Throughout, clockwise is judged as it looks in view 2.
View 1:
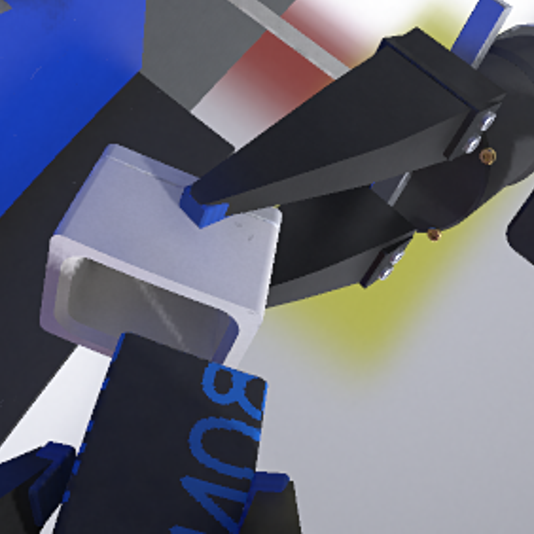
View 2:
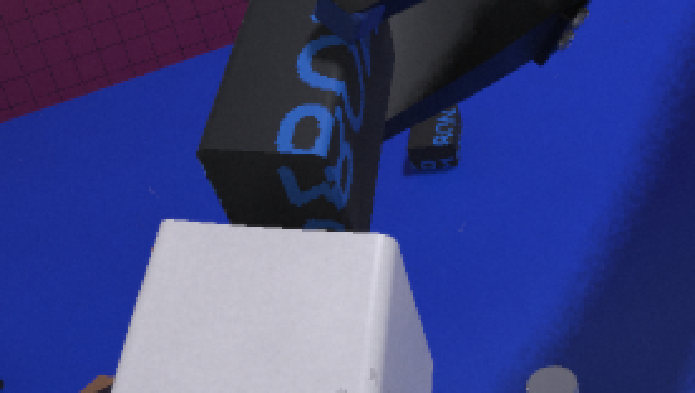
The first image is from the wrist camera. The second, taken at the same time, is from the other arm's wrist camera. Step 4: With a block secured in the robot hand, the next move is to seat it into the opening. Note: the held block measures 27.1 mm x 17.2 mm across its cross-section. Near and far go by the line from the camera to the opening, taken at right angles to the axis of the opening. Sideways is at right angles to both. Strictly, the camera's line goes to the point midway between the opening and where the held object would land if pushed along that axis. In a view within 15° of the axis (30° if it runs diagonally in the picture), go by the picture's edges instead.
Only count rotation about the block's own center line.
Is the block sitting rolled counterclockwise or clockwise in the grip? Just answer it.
Counterclockwise

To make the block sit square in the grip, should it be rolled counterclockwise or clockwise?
Clockwise
